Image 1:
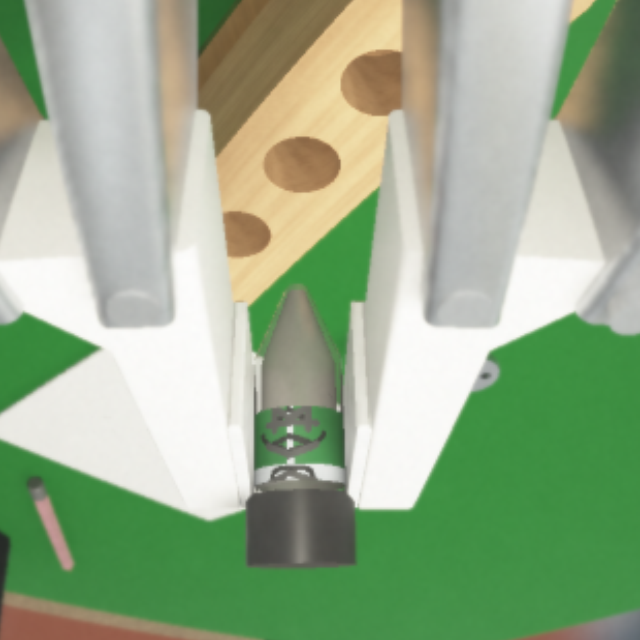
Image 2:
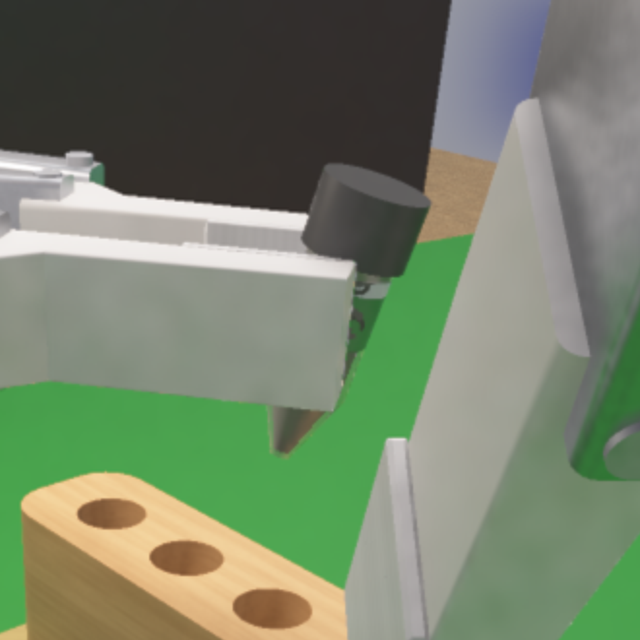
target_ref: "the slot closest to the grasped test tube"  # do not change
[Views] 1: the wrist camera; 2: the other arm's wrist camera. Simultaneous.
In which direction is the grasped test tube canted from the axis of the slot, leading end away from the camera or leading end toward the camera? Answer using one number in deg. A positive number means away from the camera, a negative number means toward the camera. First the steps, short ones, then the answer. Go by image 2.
If it were straight, the grasped test tube would be seen about 67° from end-on
It's seen about 66° from end-on
Its tail end leans 67 - 66 = 1° toward the camera, so its leading end points away from the camera
=> 1
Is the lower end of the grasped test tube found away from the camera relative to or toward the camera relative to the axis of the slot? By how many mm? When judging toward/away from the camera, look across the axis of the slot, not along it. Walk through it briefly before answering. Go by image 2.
Image 2: leading end at (280, 453), slot at (272, 608)
Image 1: leading end at (296, 288), slot at (302, 165)
Let g be the gap along the axis, d the offset away from image 2's camera, and s the offset to the right in image 2
s ≈ -1.0 mm
In image 2 it looks 24.1 mm out along the axis: 0.86 g + 0.51 d = 24.1
In image 1 it looks -0.8 mm across the axis (right is positive): 0.99 d + 0.15 s = -0.8
Solving: g = 28.4 mm, d = -0.7 mm
=> Toward, 0.7 mm
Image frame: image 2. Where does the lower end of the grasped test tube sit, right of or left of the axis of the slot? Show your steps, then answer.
Leading end at (280, 453), slot at (272, 608)
Gap along the axis ≈ 28.4 mm
Pushed straight in, it lands at (266, 609)
Its miss has a component of 5.9 px left
Scale that way ≈ 5.9 px/mm
Offset = 5.9 / 5.9 = 1.0 mm
=> Left
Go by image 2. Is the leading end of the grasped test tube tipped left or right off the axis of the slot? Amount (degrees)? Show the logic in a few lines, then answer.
Leading end at (280, 453)
30 mm back along its center line: (348, 266)
If it were straight, that would be at (297, 255)
The difference has a component of 51.5 px right
At about 7.11 px/mm, that's 51.5 / 7.11 = 7.2 mm
Its tail end leans asin(7.2 / 30) = 14° that way, so its leading end points left
=> Left, 14°
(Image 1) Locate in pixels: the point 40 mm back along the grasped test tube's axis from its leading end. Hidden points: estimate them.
(301, 556)
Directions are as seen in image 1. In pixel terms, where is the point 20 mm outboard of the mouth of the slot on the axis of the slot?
(302, 250)
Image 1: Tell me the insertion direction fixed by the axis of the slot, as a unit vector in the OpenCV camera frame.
[0.00, -0.90, 0.43]
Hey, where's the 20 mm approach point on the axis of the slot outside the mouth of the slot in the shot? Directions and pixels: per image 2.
(282, 501)
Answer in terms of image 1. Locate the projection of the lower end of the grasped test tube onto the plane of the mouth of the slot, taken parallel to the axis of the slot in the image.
(297, 162)
